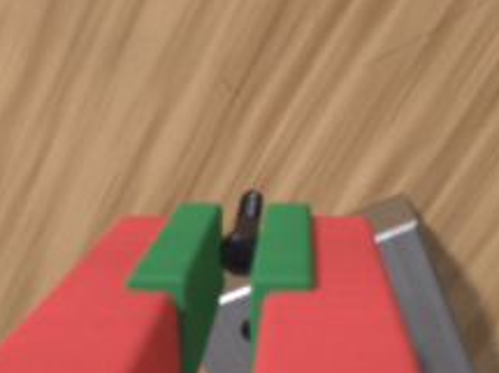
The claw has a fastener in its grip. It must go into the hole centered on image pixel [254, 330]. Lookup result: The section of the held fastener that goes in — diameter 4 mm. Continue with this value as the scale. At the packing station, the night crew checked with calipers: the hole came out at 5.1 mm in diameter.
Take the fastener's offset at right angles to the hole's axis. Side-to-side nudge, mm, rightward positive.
4 mm
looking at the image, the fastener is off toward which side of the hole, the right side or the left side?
the left side
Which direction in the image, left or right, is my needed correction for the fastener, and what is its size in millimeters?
Right, 4 mm
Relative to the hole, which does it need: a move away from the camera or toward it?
away
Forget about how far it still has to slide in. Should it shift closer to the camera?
No
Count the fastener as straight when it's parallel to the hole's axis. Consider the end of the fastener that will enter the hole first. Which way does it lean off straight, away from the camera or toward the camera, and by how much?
Toward the camera, 3°
